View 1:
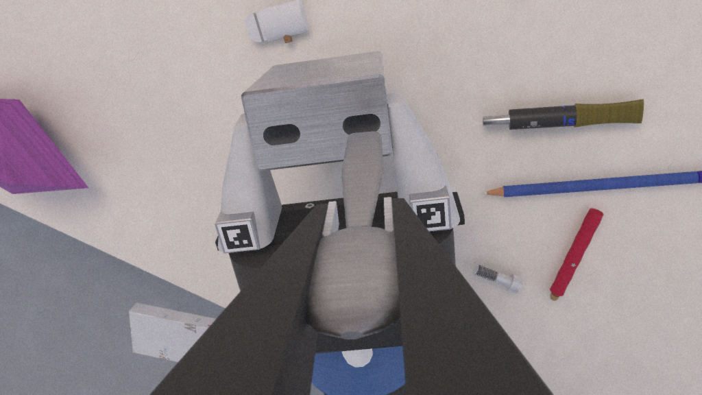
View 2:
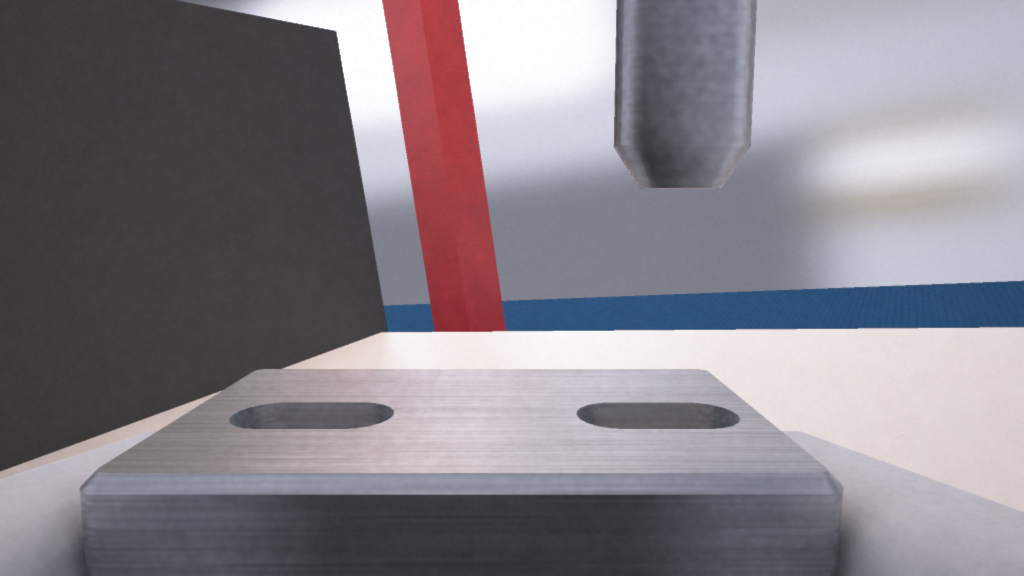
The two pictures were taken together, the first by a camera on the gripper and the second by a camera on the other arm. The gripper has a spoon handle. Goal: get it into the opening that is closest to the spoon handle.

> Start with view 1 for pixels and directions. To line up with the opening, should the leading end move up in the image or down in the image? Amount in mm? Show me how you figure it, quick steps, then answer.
Leading end at [364, 136], opening at [361, 124]
Gap along the axis ≈ 22.5 mm
Pushed straight in, it lands at [365, 121]
Its miss has a component of 3.5 px up in the image
Scale that way ≈ 2.32 px/mm
Offset = 3.5 / 2.32 = 1.5 mm
=> down, 1.5 mm
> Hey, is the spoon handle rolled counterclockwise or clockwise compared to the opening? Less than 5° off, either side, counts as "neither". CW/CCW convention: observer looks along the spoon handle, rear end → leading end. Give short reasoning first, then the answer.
Across its leading end, its midline runs from [354, 136] to [374, 135]
Matched to the opening, that would run from [354, 137] to [374, 134]
So it's rolled about 2° clockwise
=> neither
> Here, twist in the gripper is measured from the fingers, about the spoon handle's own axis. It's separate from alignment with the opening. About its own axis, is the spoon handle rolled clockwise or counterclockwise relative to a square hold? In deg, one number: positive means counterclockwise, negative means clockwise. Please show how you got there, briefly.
Across its leading end, its midline runs from [354, 136] to [374, 135]
Square in the fingers, that would run from [354, 136] to [374, 135]
So it's rolled about 0°
=> 0
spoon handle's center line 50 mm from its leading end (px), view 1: [361, 183]
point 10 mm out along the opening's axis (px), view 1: [360, 131]
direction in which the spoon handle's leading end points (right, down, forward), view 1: [0.04, -0.38, 0.92]
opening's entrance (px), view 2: [657, 414]
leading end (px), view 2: [679, 188]
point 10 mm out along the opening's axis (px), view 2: [659, 316]
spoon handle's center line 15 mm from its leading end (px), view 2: [684, 29]
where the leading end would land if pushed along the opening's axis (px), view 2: [673, 410]
